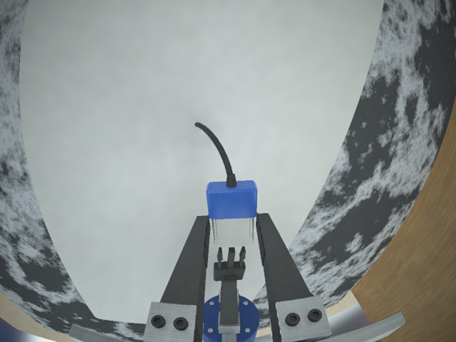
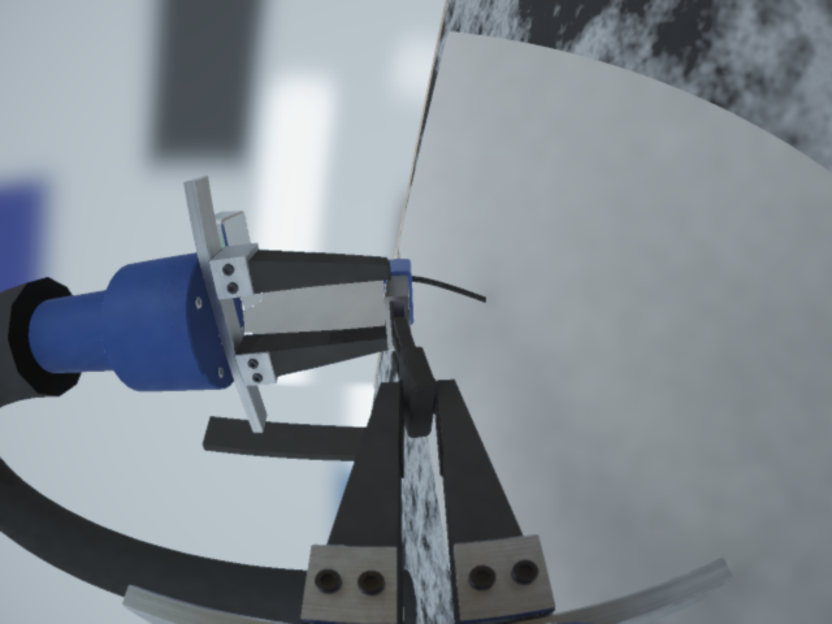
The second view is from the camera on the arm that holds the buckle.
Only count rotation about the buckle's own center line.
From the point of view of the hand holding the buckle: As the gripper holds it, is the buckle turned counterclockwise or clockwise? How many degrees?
clockwise, 6 degrees
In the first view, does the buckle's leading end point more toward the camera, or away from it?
toward
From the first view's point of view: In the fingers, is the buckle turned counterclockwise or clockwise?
counterclockwise
